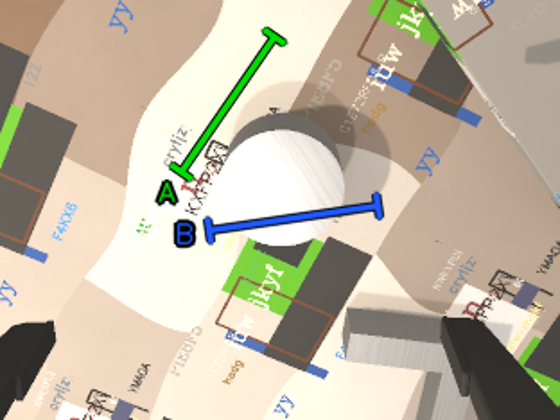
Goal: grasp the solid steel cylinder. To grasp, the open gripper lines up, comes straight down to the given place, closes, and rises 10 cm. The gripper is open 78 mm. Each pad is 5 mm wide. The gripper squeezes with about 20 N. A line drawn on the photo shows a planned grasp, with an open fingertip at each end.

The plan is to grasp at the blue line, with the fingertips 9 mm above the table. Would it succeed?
No.
